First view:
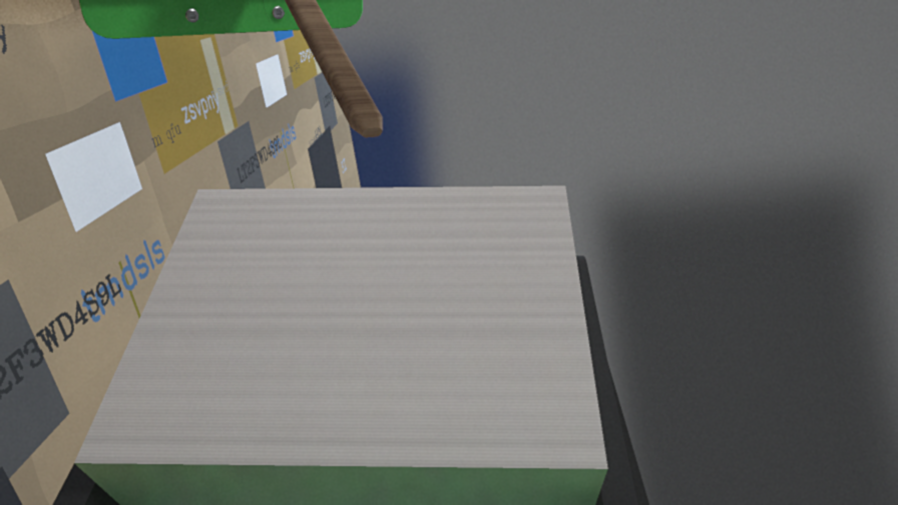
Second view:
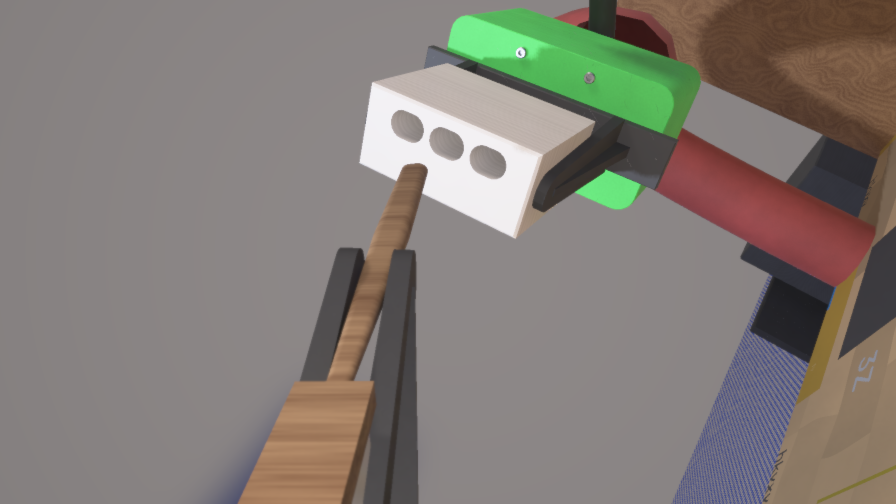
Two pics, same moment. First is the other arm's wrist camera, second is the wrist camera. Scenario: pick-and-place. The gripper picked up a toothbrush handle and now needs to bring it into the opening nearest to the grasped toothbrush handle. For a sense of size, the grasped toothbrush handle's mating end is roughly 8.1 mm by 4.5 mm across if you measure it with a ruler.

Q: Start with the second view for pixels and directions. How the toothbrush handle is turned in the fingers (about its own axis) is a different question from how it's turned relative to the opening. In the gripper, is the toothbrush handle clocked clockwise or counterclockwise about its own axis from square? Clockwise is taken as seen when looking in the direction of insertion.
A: Counterclockwise

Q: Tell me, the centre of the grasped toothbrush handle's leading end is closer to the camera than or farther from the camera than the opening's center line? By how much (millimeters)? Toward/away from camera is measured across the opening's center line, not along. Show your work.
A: The second view: leading end at [416, 167], opening at [446, 144]
The first view: leading end at [372, 132], opening at [383, 221]
Let g be the gap along the axis, d the offset away from the second view's camera, and s the offset downward in the second view
s ≈ 2.7 mm
In the second view it looks 11.4 mm out along the axis: 0.55 g + 0.83 d - 0.01 s = 11.4
In the first view it looks 19.6 mm out along the axis: 0.71 g - 0.37 d - 0.61 s = 19.6
Solving: g = 27.6 mm, d = -4.5 mm
Final answer: 4.5 mm closer

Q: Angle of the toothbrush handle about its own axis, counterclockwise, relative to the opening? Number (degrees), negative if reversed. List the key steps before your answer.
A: Across its leading end, its midline runs from [408, 167] to [423, 167]
Matched to the opening, that would run from [408, 165] to [423, 169]
So it's rolled about 17° counterclockwise
Final answer: +17

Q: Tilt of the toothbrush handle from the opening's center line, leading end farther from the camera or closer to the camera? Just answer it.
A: Farther

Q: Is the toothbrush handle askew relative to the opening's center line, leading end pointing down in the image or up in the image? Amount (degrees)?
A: 11° up

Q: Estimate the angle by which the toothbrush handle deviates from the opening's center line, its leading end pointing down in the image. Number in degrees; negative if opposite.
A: -11
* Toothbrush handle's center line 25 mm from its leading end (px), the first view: [336, 67]
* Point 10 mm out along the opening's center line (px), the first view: [388, 188]
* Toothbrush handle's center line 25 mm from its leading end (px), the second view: [406, 192]
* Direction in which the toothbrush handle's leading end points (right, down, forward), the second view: [0.05, -0.40, 0.92]
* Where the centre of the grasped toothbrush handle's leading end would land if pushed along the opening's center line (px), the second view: [460, 146]
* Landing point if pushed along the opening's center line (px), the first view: [356, 217]

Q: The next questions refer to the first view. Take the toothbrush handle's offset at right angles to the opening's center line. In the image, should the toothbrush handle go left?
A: No

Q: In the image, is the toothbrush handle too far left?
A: Yes
